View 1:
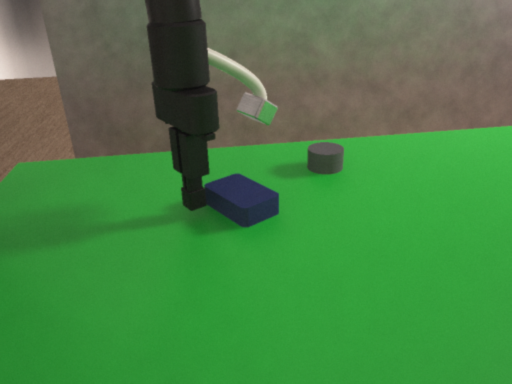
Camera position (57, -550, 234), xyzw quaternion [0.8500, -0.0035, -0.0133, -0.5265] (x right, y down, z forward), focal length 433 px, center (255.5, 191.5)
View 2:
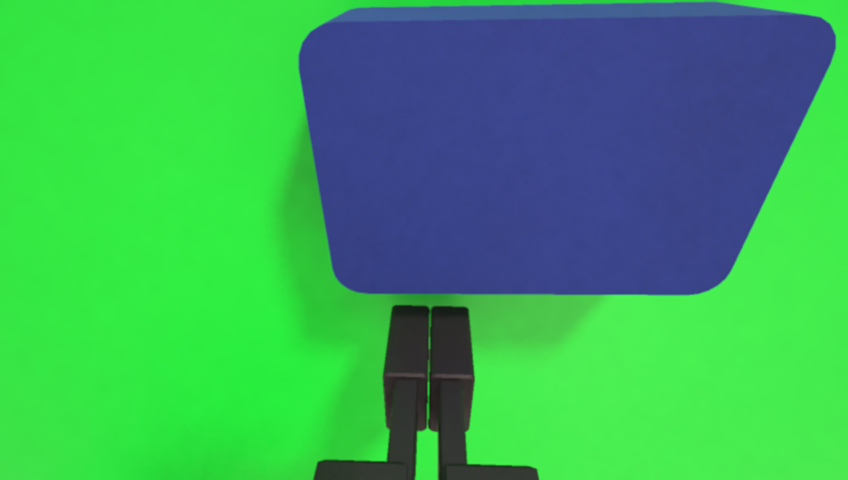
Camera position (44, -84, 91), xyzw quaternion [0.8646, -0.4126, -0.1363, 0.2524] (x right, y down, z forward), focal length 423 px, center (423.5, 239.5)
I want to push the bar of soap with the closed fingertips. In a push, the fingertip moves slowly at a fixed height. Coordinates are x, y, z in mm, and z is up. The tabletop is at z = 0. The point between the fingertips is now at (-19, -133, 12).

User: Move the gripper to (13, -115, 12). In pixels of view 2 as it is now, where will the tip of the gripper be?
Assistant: (456, 209)

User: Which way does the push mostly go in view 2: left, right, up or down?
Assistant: up

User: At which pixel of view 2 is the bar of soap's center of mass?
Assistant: (530, 157)

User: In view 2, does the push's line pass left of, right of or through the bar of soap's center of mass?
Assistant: Left of it

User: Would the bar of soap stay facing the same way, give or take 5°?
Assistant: No

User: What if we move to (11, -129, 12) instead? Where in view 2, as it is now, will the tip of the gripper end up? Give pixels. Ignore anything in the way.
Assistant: (498, 249)

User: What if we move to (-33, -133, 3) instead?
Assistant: (399, 337)

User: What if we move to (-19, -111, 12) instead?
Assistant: (358, 290)

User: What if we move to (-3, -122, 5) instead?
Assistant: (433, 255)

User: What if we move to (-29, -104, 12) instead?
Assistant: (312, 300)
